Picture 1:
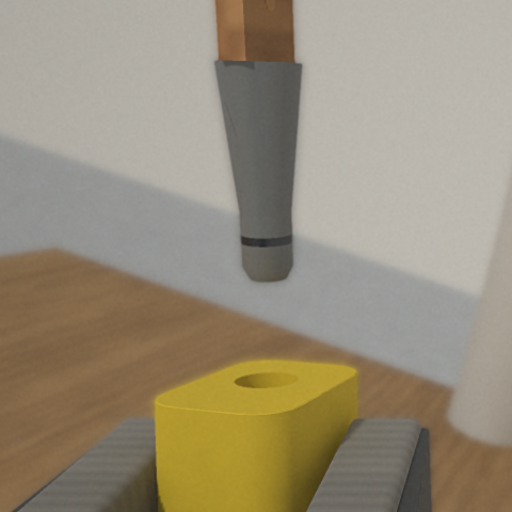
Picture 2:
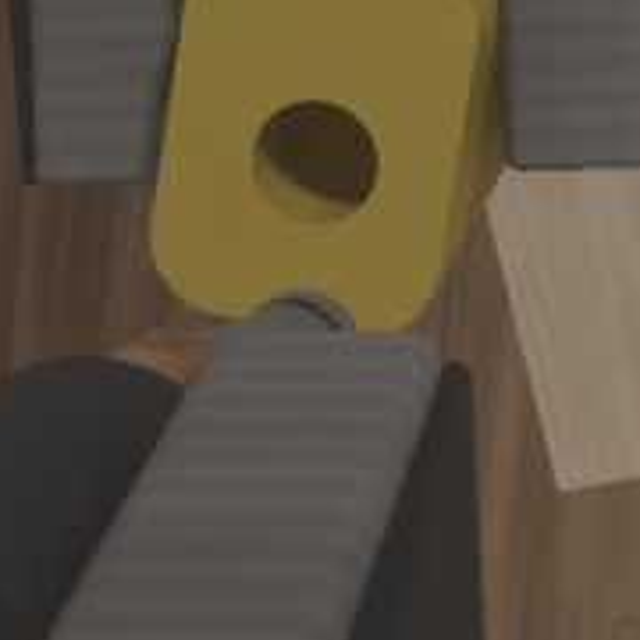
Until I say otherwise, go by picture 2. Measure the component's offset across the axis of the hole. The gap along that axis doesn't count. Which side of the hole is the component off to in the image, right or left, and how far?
Right, 2 mm
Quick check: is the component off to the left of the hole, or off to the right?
It's off to the right.
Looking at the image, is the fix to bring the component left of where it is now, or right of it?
The fix is to bring it left.
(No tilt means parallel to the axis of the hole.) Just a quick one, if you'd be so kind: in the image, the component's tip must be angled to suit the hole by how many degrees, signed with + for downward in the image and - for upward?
-7°
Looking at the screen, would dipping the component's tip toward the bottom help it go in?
No
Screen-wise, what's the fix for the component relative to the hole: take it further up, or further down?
Take it further up on the screen.
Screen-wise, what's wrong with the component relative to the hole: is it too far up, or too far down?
It's too far down on the screen.
